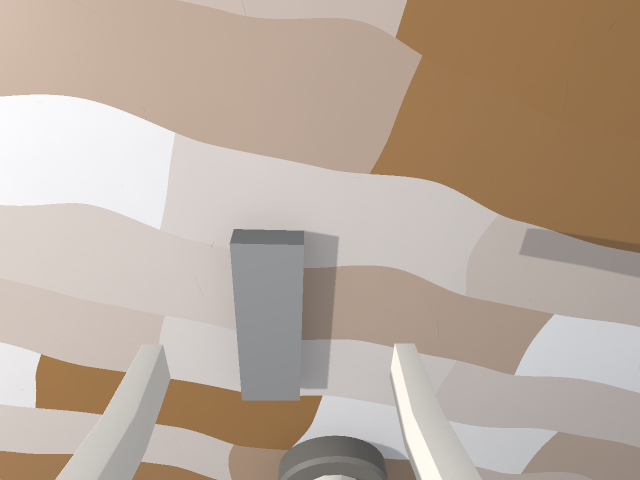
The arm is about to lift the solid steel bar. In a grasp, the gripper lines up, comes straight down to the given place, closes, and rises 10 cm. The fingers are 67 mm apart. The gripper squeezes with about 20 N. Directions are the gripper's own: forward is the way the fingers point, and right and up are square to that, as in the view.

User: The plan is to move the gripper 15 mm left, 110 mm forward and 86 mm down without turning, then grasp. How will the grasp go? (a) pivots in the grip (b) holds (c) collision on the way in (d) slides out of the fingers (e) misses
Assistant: b

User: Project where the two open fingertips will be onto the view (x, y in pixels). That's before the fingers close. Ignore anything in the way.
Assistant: [213, 325] and [321, 325]

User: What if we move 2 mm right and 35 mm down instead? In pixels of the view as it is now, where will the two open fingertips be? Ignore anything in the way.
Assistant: [189, 435] and [386, 433]

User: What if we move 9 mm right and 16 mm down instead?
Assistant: [203, 396] and [414, 394]
